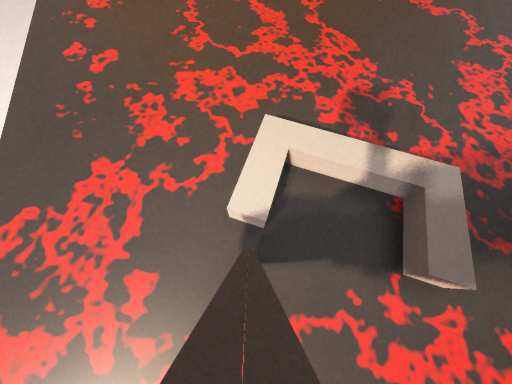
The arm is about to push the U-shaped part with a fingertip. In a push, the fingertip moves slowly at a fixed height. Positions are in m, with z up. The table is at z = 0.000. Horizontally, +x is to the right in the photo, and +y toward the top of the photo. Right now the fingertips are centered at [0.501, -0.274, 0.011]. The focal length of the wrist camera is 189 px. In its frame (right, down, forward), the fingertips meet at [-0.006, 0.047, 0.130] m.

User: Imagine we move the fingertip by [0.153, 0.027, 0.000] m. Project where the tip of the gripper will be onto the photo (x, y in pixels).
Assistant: [446, 224]

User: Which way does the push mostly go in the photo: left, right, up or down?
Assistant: right

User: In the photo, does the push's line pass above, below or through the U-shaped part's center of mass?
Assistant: Below it

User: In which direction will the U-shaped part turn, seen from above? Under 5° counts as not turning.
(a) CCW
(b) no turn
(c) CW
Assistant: a

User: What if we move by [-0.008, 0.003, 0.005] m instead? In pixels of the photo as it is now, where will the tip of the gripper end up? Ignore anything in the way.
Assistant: [235, 255]
